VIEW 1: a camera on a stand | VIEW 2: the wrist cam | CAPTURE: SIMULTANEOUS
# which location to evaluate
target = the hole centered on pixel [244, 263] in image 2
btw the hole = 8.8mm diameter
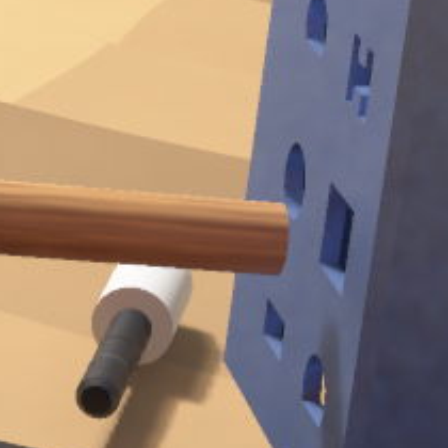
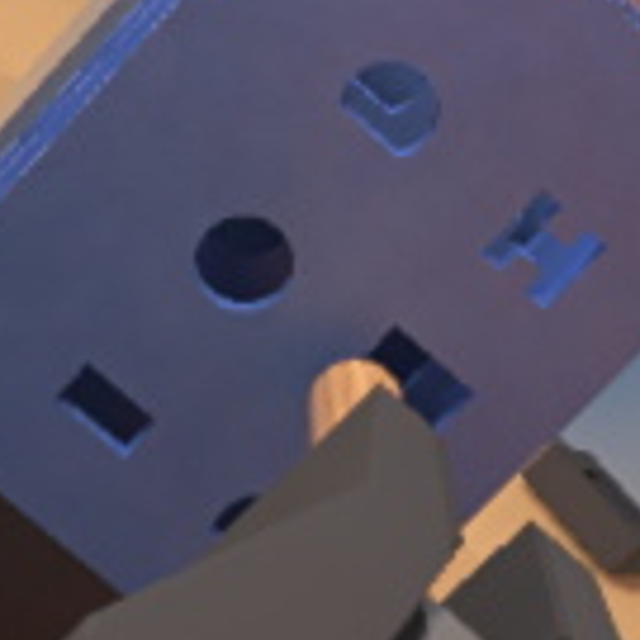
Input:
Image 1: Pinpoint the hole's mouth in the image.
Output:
(294, 180)
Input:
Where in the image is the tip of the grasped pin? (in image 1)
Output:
(279, 239)
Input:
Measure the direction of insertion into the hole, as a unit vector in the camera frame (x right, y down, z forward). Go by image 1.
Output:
[0.98, 0.06, 0.17]
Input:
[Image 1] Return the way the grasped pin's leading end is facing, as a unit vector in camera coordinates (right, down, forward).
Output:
[0.98, 0.09, 0.16]
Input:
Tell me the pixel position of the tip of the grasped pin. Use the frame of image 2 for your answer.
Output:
(355, 405)
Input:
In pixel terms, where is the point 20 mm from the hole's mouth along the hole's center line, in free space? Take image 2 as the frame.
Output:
(240, 333)
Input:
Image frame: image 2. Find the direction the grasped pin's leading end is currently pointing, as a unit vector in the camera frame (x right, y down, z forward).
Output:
[0.02, -0.26, 0.97]
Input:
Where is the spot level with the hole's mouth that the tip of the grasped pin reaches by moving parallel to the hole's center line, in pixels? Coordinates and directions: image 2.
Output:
(353, 385)
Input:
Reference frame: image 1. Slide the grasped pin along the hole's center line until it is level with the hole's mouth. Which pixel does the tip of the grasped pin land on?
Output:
(325, 241)
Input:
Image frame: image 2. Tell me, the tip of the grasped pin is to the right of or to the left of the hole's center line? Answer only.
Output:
Right
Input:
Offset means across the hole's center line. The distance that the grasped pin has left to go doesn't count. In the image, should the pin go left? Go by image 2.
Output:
Yes
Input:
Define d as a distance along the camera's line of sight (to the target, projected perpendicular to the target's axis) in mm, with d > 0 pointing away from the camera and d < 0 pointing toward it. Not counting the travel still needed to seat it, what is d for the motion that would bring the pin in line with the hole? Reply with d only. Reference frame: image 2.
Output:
-12
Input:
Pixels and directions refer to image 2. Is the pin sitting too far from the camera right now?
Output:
Yes
